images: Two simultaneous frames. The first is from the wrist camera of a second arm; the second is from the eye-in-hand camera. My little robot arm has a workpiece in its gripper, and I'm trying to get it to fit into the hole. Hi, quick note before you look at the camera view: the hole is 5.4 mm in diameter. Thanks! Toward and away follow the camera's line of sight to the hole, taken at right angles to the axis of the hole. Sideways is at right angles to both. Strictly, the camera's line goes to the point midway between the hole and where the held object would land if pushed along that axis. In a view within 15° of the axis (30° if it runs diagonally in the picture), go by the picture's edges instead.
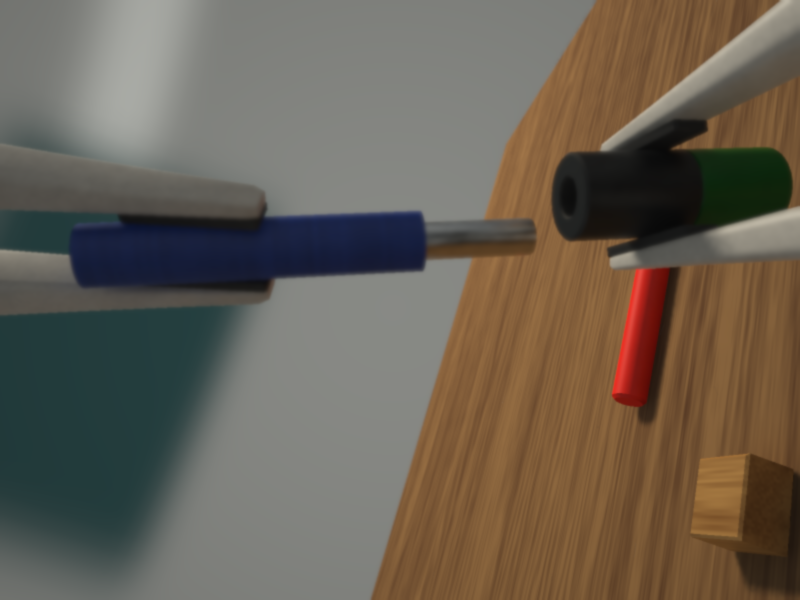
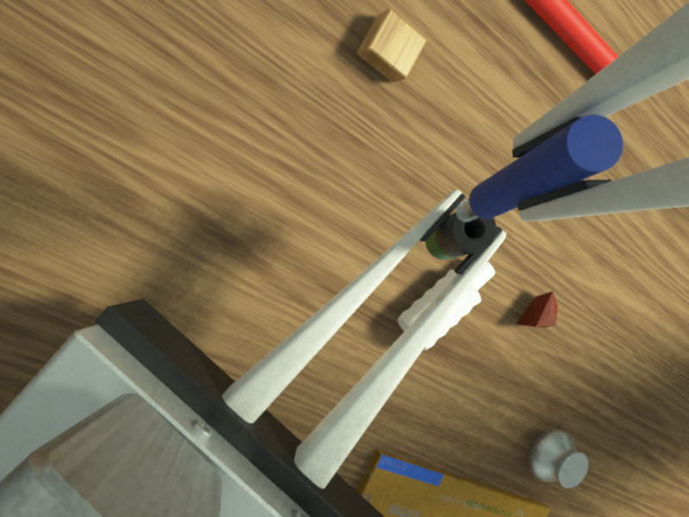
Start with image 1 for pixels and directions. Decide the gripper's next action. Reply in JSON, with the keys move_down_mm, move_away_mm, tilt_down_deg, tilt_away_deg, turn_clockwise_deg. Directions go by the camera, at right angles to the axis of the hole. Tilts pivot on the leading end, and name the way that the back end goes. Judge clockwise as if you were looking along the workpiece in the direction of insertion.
{"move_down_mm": -5.1, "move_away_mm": 1.4, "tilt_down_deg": 0, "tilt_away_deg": 0, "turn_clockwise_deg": 0}
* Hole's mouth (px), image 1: [567, 197]
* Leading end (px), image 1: [530, 236]
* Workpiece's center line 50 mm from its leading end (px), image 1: [145, 253]
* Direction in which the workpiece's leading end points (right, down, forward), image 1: [0.99, -0.06, 0.13]
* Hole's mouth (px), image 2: [474, 228]
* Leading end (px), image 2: [465, 211]
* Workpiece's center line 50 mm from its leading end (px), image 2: [567, 157]
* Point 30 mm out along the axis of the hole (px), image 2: [522, 208]
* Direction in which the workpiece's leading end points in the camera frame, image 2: [-0.07, 0.06, 1.00]
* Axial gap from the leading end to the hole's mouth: 6.0 mm
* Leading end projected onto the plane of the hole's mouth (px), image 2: [458, 215]
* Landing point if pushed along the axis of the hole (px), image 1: [571, 234]
